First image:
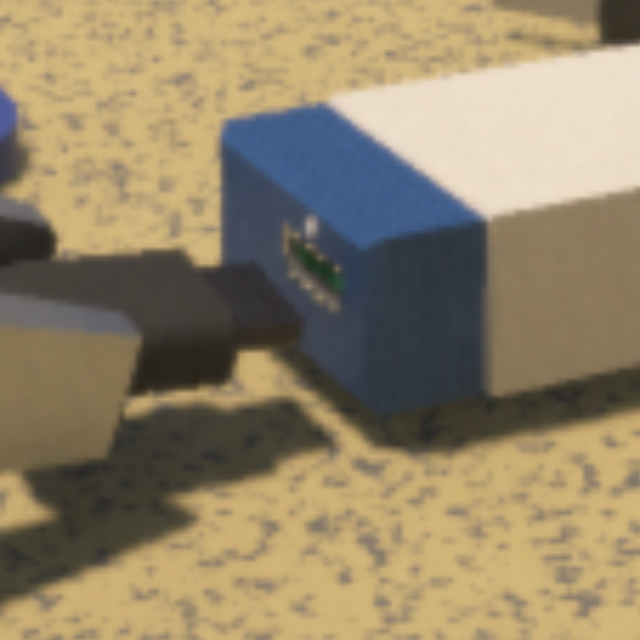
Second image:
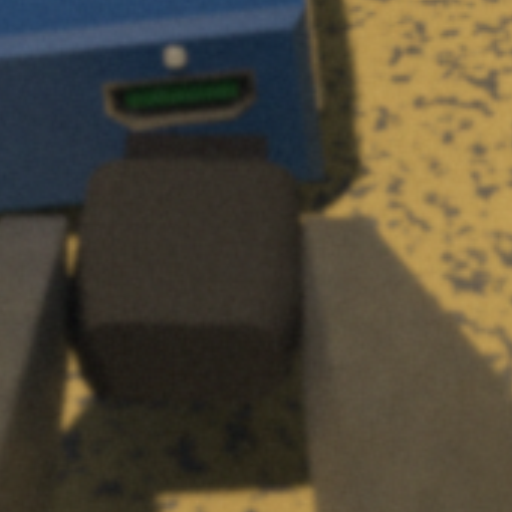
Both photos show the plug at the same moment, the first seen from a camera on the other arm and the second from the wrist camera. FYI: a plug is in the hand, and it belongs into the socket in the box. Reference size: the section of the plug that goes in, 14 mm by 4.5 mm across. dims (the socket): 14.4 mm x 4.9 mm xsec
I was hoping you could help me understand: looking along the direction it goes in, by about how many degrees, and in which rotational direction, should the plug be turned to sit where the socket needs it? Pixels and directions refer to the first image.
7° counterclockwise
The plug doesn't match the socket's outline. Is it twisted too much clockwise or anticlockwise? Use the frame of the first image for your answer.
clockwise
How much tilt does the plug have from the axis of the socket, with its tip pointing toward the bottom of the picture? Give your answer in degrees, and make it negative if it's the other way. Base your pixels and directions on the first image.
5
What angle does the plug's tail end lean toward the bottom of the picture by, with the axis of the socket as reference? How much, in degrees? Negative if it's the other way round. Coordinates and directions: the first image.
-5
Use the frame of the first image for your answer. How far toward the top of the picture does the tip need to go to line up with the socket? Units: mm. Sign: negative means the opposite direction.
3
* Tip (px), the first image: (278, 308)
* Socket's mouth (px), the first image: (313, 271)
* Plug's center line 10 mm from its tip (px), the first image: (196, 316)
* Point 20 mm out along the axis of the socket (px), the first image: (150, 303)
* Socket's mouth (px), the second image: (181, 100)
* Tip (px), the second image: (197, 152)
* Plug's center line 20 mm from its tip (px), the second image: (188, 265)
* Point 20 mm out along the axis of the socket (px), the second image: (178, 221)
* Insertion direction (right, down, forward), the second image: [0.00, -0.47, 0.88]
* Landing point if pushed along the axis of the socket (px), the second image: (198, 124)
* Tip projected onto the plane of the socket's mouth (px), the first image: (318, 299)
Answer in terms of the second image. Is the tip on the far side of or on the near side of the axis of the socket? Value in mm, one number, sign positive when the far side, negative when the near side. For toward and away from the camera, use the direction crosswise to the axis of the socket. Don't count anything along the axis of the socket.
3
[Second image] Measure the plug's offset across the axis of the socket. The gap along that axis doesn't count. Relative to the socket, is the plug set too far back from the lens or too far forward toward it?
Too far back from the lens, 3 mm.
